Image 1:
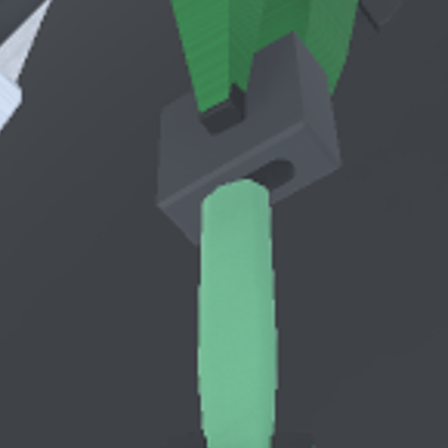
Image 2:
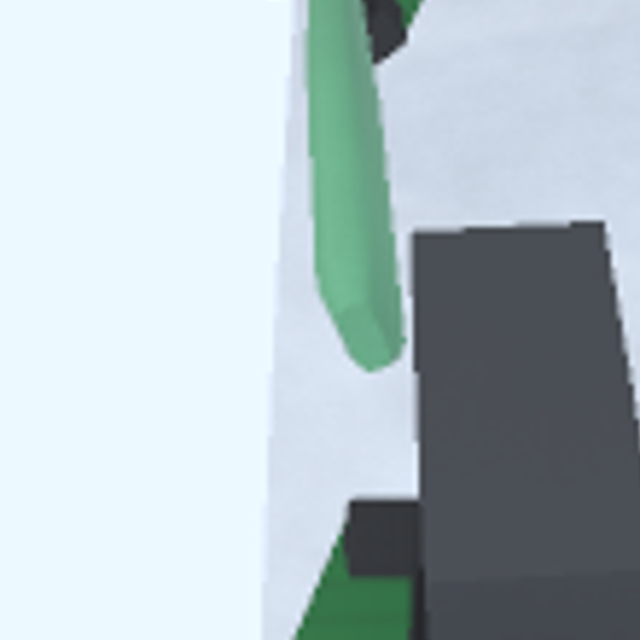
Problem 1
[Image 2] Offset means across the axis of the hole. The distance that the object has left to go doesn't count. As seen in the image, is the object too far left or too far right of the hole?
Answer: Too far left
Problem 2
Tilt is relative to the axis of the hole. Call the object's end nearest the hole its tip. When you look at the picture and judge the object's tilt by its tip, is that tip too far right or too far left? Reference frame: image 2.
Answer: The tip is too far right.
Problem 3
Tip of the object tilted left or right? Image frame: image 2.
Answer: Right
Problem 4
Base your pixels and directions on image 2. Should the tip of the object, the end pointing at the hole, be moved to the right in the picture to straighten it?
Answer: No
